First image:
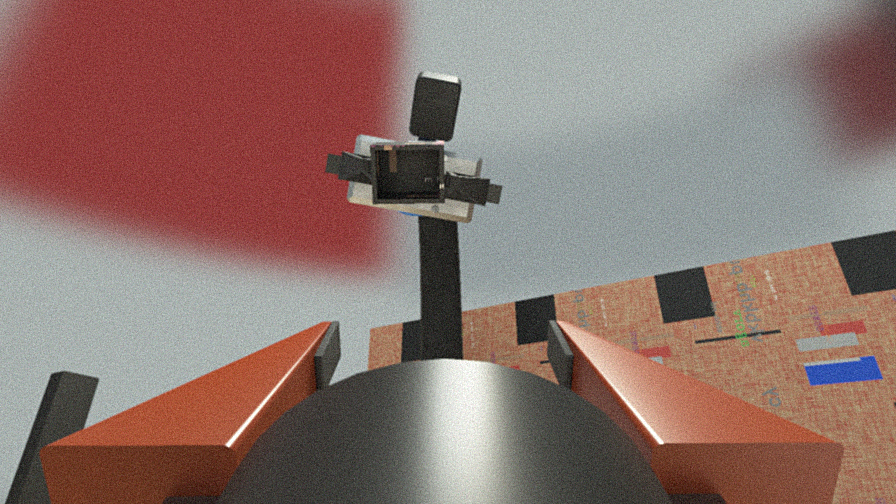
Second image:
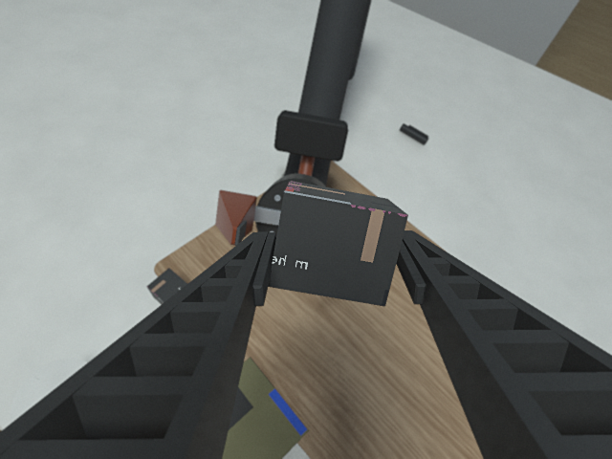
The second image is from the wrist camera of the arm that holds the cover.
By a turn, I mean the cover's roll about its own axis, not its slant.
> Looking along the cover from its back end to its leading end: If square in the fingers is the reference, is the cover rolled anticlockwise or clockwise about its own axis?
Clockwise
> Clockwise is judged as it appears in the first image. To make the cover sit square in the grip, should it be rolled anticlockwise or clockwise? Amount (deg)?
Clockwise, 11°
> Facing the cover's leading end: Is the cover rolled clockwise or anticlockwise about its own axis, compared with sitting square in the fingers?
Anticlockwise
